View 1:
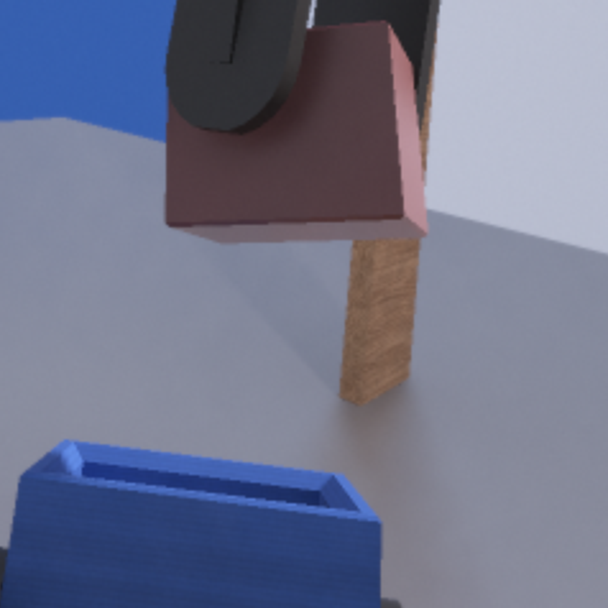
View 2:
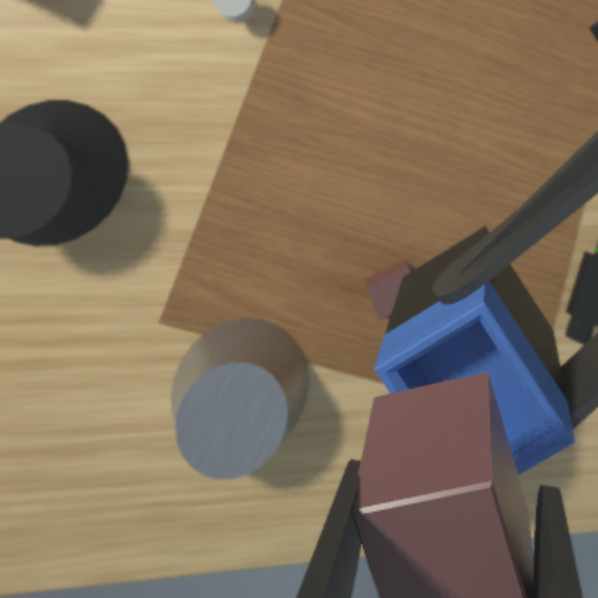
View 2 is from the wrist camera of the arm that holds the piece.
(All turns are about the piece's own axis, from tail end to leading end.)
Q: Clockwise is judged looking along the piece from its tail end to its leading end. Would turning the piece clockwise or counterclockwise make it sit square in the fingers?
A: Clockwise
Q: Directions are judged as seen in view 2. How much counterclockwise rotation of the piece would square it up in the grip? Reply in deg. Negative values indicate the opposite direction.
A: -19
